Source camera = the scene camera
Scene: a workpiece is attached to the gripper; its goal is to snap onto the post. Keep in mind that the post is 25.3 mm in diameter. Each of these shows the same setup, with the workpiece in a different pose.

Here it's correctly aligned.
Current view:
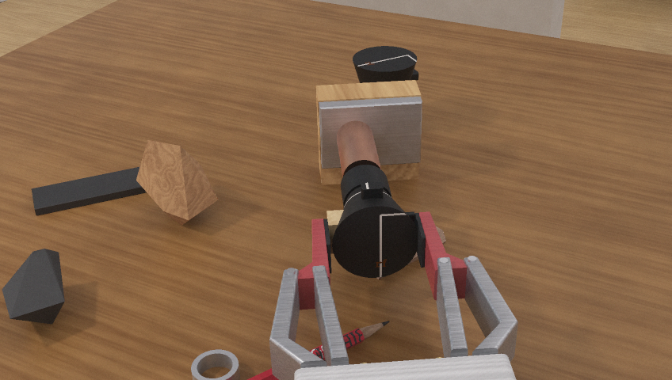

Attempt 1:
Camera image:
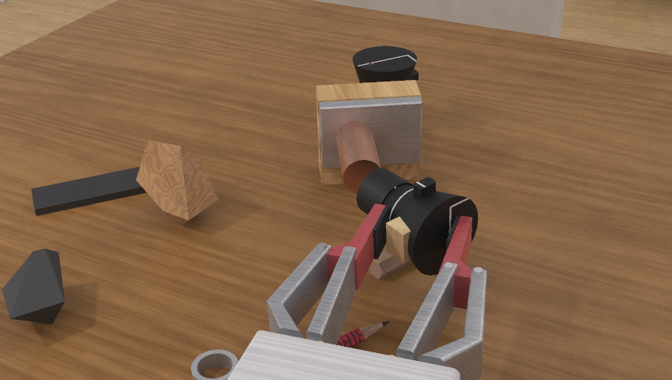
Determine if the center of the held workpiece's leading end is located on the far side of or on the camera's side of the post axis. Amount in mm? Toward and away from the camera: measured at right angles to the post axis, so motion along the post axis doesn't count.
3 mm to the camera's side
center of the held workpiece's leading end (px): (375, 190)
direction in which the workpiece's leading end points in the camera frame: [-0.60, -0.41, 0.69]
